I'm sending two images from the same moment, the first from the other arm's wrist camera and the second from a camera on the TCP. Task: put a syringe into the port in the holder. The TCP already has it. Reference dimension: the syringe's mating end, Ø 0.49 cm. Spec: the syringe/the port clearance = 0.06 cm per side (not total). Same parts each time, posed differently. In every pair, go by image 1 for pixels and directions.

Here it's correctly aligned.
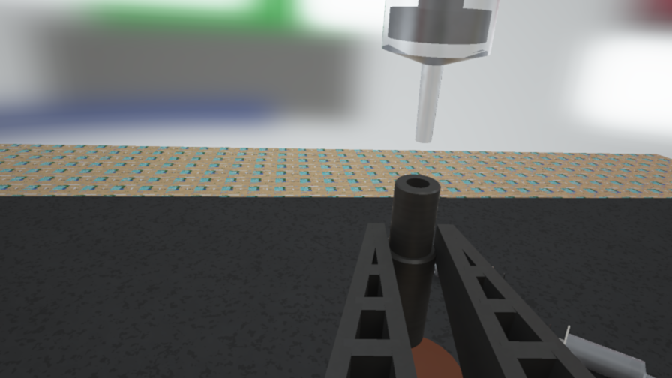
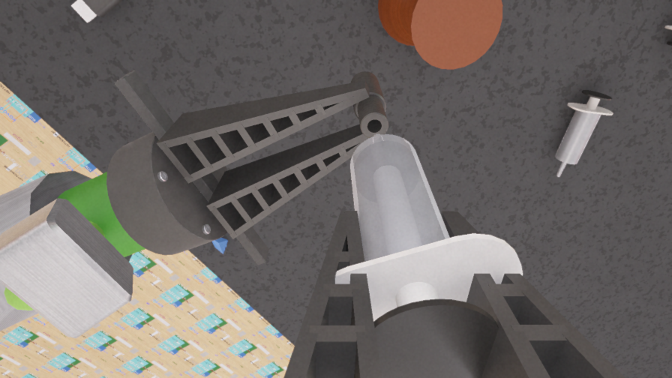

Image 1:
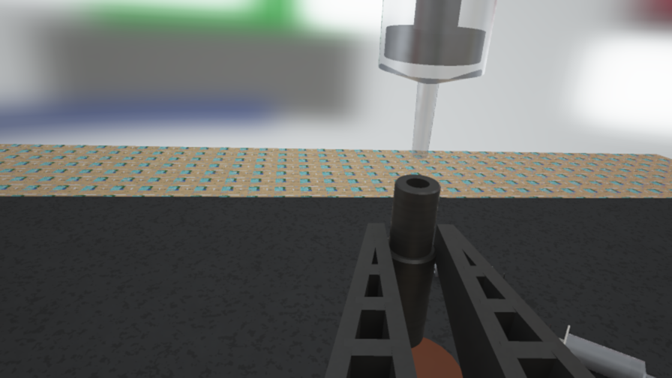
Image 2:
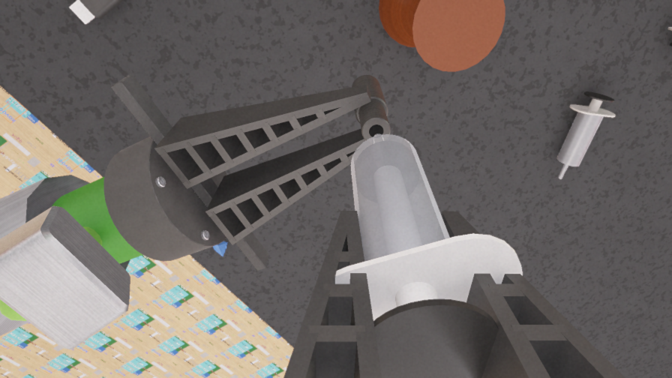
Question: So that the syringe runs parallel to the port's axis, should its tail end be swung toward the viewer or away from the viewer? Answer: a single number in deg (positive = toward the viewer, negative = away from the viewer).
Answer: 0
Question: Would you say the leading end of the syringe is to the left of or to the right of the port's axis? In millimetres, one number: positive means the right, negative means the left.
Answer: 0
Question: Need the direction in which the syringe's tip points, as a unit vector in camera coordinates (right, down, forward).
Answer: [-0.03, 0.90, 0.44]

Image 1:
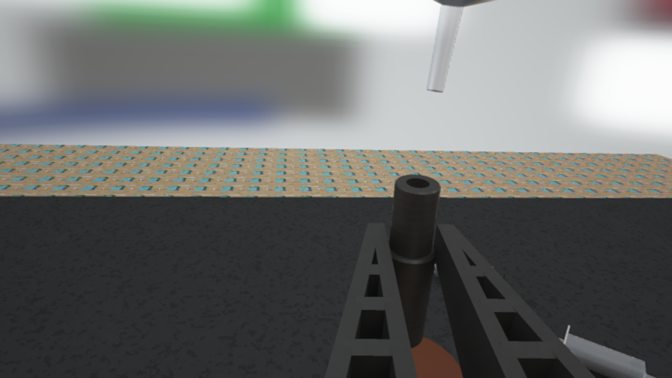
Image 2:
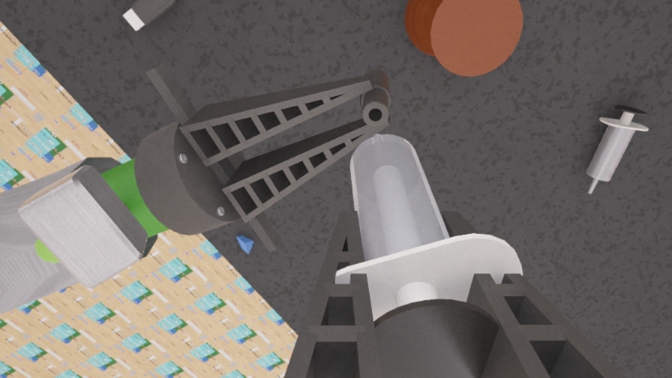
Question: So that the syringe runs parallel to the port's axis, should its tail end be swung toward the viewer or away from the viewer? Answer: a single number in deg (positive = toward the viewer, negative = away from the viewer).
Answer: 5
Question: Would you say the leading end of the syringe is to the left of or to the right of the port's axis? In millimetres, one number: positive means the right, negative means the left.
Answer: 1
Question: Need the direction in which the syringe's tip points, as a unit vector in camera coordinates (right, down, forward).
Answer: [-0.12, 0.92, 0.37]

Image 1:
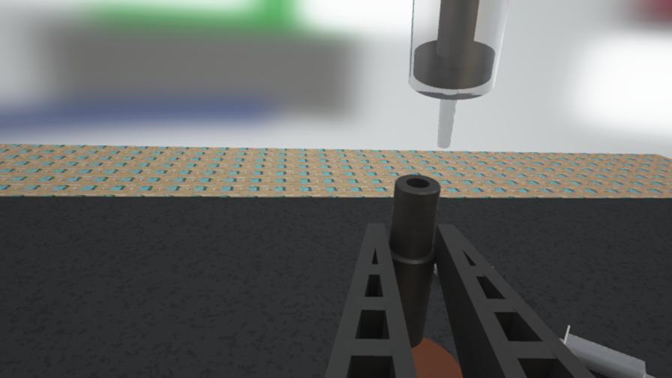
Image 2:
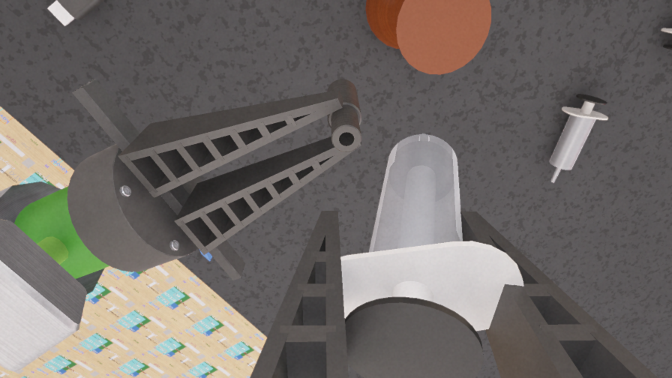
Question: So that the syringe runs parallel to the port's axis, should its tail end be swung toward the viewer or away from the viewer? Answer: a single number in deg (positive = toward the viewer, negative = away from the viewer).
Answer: -13
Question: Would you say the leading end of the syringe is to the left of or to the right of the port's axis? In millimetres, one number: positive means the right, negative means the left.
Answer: 6
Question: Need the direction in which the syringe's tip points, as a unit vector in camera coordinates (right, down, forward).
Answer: [0.06, 0.79, 0.61]

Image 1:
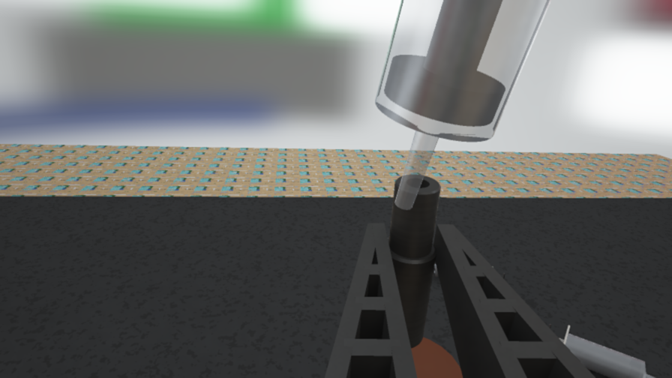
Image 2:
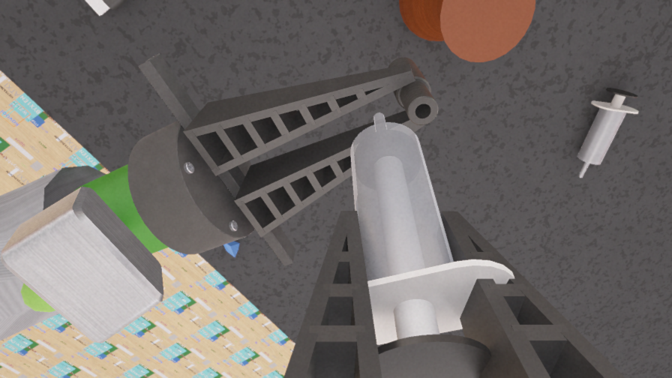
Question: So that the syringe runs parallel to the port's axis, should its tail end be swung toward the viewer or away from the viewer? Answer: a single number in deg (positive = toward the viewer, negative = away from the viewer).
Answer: -3
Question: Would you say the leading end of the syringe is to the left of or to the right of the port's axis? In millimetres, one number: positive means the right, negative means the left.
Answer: -3
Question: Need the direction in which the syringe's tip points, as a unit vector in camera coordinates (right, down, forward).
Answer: [-0.20, 0.84, 0.50]

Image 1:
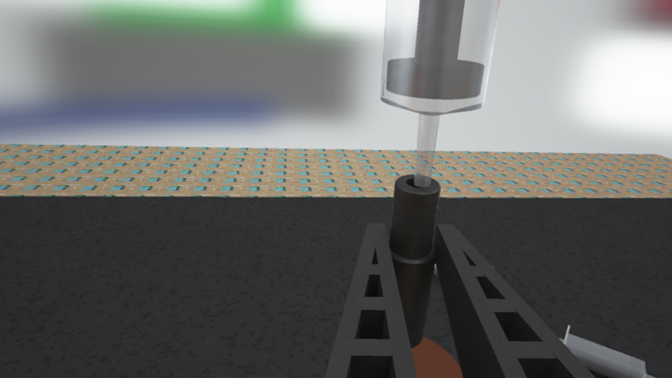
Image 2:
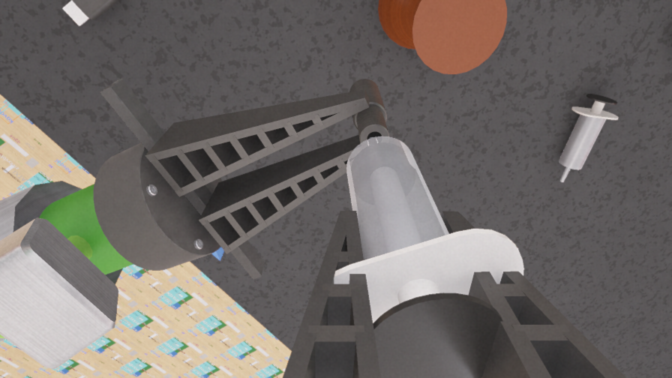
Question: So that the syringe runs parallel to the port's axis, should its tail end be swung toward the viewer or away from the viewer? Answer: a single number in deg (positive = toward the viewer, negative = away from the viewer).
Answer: 2
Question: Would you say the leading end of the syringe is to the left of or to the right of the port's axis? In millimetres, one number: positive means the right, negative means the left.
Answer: 1
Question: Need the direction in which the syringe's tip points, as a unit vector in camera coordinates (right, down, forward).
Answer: [-0.02, 0.92, 0.40]
